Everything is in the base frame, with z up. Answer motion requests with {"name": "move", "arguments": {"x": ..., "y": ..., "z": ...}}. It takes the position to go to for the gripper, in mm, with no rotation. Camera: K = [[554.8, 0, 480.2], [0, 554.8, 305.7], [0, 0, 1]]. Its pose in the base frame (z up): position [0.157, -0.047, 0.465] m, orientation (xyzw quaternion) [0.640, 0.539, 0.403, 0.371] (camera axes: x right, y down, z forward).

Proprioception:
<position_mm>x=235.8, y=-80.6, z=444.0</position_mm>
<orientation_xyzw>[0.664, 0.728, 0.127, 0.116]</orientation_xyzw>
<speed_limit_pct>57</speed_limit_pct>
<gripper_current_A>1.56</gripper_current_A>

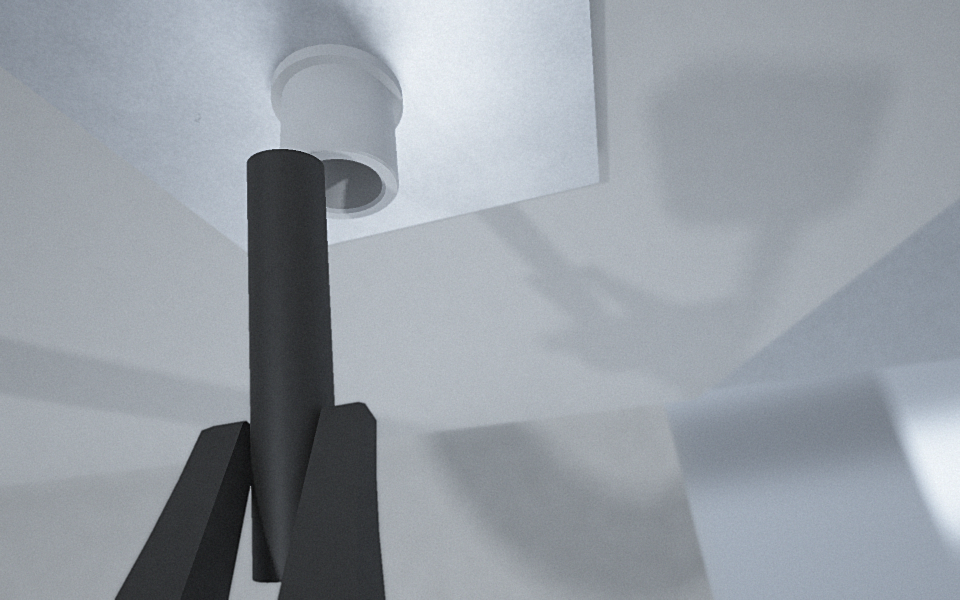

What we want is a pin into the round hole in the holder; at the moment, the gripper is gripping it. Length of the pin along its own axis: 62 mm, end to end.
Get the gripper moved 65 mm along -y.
{"name": "move", "arguments": {"x": 235.8, "y": -145.6, "z": 444.0}}
